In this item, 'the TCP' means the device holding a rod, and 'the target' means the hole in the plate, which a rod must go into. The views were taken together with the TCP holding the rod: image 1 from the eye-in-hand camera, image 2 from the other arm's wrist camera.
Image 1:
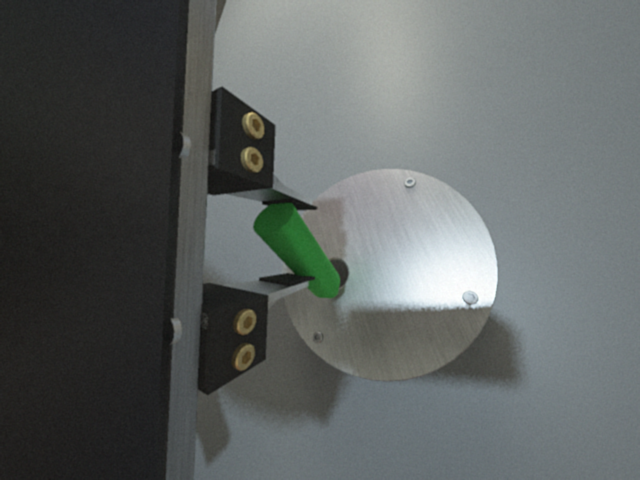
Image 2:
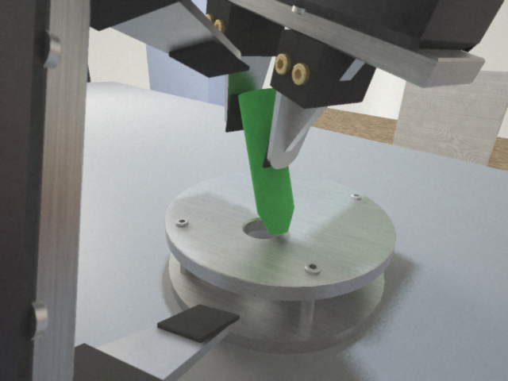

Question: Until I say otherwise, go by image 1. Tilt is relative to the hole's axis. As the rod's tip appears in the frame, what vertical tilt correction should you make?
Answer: Tip tilted up

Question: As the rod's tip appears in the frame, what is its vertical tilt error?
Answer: Tip tilted down

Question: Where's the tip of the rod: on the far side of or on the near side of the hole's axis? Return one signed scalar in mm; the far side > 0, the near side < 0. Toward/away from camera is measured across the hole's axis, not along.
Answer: -3.1

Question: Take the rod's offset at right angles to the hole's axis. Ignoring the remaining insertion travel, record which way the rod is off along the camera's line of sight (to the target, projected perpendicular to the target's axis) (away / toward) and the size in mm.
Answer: Toward, 3.1 mm

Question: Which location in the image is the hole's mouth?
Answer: [333, 273]

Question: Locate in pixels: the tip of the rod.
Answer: [331, 291]

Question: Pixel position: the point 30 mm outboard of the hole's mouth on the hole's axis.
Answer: [305, 262]

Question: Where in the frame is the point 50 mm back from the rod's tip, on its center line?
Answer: [285, 233]

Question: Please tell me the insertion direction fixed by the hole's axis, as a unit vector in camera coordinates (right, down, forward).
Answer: [0.47, 0.31, 0.83]

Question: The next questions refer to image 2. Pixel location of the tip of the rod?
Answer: [279, 231]

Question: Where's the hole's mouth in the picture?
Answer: [262, 227]

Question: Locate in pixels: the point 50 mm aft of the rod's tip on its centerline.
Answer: [261, 115]

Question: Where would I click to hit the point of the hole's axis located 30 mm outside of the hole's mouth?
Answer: [265, 165]

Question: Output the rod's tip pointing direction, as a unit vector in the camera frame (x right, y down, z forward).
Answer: [0.16, 0.98, 0.13]

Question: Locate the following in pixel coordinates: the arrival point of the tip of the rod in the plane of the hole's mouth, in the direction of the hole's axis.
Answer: [278, 236]

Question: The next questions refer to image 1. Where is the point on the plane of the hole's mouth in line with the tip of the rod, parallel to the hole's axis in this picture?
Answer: [333, 291]

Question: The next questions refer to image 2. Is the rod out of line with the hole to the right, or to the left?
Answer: right

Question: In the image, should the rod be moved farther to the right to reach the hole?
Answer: No
